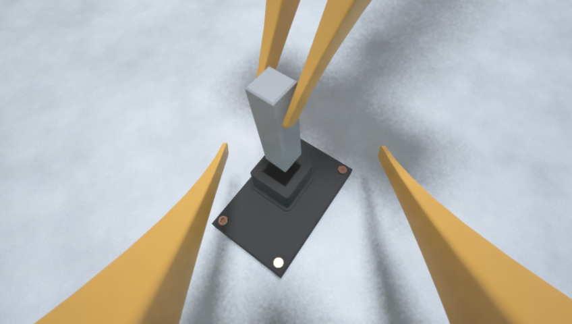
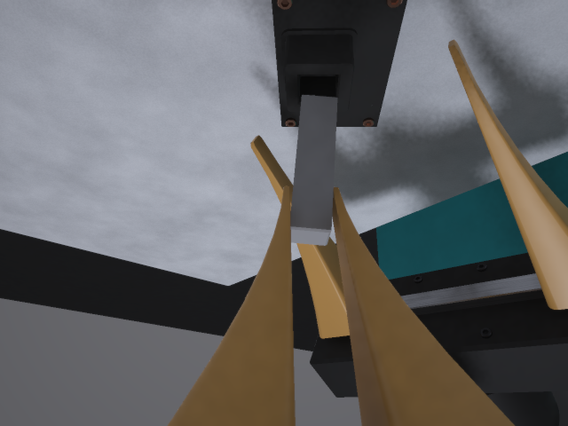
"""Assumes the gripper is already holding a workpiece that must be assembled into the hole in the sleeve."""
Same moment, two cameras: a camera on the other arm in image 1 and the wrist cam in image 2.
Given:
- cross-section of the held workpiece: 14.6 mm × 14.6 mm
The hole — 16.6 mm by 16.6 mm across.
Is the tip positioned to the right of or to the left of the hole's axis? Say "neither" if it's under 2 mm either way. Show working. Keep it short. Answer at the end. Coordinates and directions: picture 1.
Tip at (283,156), hole at (282,168)
Gap along the axis ≈ 11.2 mm
Pushed straight in, it lands at (283,165)
Its miss has a component of 2.0 px to the right
Scale that way ≈ 1.63 px/mm
Offset = 2.0 / 1.63 = 1.2 mm
Final answer: neither
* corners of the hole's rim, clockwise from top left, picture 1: (279,151), (300,165), (285,185), (262,171)
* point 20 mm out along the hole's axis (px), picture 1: (281,152)
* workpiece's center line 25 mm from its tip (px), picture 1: (279,133)
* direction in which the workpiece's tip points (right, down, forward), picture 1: [0.08, 0.46, 0.89]
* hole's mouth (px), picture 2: (318,90)
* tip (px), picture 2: (318,106)
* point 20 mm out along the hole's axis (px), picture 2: (318,126)
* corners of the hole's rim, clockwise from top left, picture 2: (299,76), (338,75), (336,103), (299,103)
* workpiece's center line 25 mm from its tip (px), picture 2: (314,156)
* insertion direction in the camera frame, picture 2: [0.04, -0.89, 0.45]
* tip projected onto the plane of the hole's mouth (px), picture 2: (318,86)
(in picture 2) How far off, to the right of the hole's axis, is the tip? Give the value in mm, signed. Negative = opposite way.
0.0
